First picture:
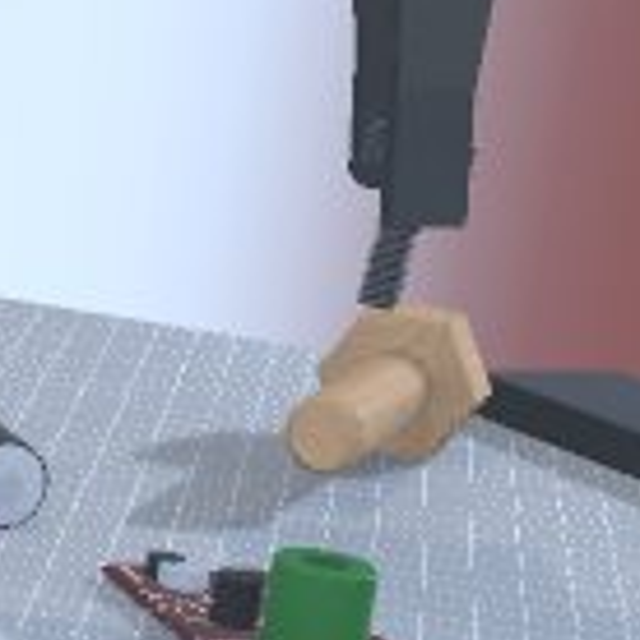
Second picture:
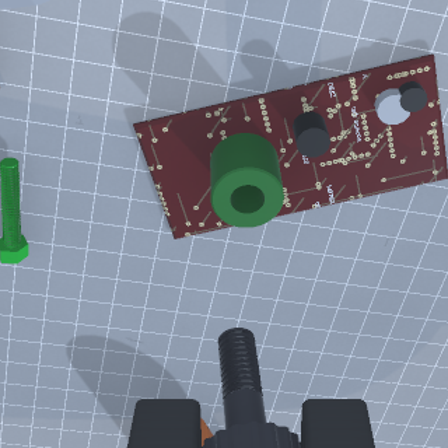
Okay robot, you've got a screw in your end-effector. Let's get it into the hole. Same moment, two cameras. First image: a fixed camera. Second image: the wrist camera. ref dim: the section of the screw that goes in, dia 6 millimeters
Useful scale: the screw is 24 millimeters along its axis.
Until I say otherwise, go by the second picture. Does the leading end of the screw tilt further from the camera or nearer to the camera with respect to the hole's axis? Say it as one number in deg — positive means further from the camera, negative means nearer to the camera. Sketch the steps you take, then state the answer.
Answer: If it were straight, the screw would be seen about 46° from end-on
It's seen about 53° from end-on
Its tail end leans 53 - 46 = 7° further from the camera, so its leading end points nearer to the camera
So: -7
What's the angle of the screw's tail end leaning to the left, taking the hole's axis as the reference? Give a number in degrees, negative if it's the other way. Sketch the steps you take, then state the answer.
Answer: Leading end at [236, 338]
10 mm back along its center line: [242, 395]
If it were straight, that would be at [238, 390]
The difference has a component of 3.5 px to the right
At about 6.9 px/mm, that's 3.5 / 6.9 = 0.5 mm
Its tail end leans asin(0.5 / 10) = 3° that way, so its leading end points to the left
So: -3
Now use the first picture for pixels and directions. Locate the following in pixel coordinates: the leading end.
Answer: [376, 306]
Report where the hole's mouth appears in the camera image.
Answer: [325, 562]
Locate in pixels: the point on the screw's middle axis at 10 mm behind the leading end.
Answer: [396, 234]
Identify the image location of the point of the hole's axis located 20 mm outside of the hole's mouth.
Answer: [349, 422]
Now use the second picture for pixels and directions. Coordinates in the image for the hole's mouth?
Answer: [247, 199]
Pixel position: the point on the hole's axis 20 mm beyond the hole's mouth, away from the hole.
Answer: [253, 264]
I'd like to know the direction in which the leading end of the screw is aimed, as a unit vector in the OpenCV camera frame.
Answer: [-0.11, -0.58, 0.80]
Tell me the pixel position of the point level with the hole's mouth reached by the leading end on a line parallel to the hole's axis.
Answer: [229, 200]
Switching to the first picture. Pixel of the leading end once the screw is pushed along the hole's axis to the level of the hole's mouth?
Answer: [332, 570]
